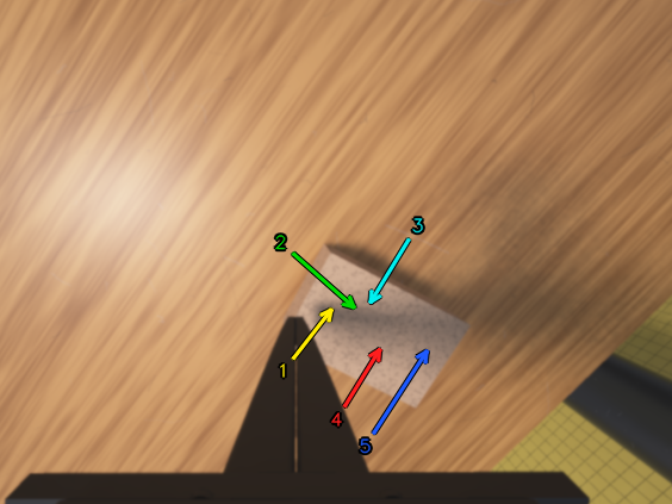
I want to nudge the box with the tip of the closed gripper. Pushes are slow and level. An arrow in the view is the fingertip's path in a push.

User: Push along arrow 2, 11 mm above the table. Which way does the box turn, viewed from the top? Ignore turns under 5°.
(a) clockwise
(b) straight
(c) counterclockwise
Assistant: b
